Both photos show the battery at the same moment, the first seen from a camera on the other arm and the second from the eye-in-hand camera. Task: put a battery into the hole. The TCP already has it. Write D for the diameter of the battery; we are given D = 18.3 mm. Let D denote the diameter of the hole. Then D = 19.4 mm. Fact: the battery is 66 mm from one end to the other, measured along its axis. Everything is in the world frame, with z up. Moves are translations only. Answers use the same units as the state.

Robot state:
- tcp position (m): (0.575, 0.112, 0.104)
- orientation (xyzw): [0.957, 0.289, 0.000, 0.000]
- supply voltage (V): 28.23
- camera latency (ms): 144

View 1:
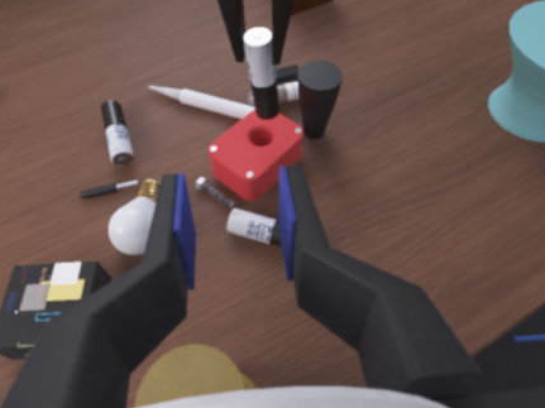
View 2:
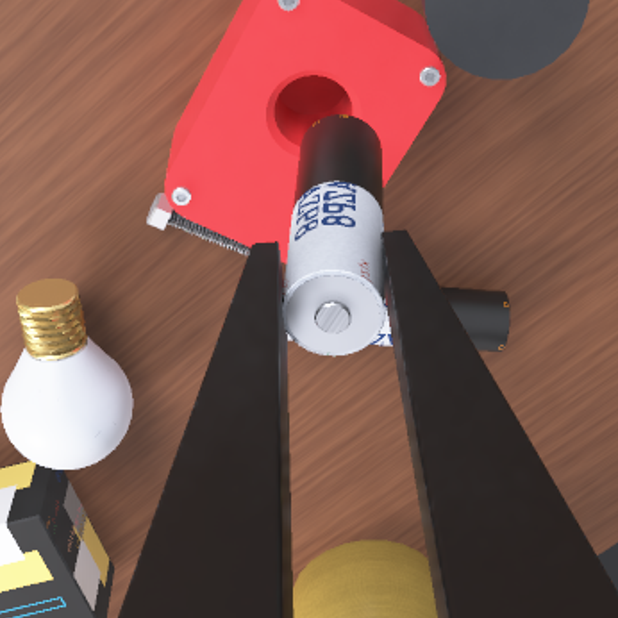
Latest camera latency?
144 ms
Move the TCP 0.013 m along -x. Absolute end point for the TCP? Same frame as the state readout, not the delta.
(0.562, 0.112, 0.104)
